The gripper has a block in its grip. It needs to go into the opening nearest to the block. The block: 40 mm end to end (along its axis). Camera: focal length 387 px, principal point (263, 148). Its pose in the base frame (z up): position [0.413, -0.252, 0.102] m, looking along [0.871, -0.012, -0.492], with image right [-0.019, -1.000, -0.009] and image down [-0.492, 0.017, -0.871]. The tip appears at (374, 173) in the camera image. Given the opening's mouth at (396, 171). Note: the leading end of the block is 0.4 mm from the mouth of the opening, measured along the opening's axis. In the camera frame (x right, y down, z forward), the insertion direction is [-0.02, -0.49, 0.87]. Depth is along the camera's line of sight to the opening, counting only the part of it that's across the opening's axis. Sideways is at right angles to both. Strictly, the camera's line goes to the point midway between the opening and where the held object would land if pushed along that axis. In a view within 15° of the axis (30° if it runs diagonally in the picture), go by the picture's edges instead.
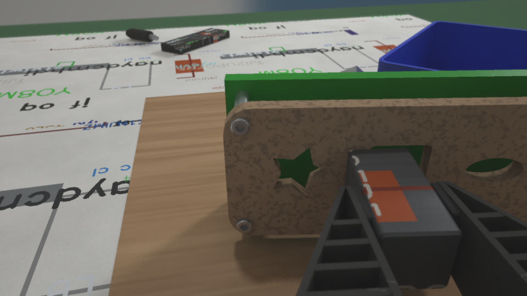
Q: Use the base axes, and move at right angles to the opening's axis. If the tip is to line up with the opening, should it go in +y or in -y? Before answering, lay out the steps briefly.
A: Move right ≈ 6.4 mm, along [0.00, -0.86, 0.51]
Move away from the camera ≈ 3.7 mm, along [0.00, -0.51, -0.86]
y: 6.4 × -0.86 + 3.7 × -0.51 = -7.4 mm
Final answer: -y
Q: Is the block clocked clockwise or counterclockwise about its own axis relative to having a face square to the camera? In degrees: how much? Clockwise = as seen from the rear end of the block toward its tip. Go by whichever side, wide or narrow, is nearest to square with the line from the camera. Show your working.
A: Across its tip, its midline runs from (347, 174) to (402, 172)
Square to the camera, that would run from (349, 183) to (401, 162)
So it's rolled about 25° clockwise
Final answer: clockwise, 25°
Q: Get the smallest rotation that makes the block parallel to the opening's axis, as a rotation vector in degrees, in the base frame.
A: [0, 0, 1]
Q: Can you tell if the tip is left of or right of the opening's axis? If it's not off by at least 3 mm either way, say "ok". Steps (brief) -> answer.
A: Tip at (374, 173), opening at (396, 171)
Gap along the axis ≈ 0.4 mm
Pushed straight in, it lands at (374, 172)
Its miss has a component of 19.9 px left
Scale that way ≈ 3.11 px/mm
Offset = 19.9 / 3.11 = 6.4 mm
Final answer: left
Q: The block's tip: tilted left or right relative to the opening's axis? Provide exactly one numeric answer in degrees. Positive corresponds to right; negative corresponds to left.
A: 1
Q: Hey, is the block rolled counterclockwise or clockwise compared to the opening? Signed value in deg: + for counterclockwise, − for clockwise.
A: 1
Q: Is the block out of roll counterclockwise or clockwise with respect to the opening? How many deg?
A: counterclockwise, 1°
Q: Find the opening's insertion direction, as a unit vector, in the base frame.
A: [1.00, 0.00, 0.00]
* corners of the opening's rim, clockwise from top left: (370, 146), (433, 144), (421, 195), (362, 196)
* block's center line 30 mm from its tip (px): (403, 236)
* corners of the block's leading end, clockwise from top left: (349, 150), (406, 148), (398, 194), (345, 195)
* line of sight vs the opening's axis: 38°
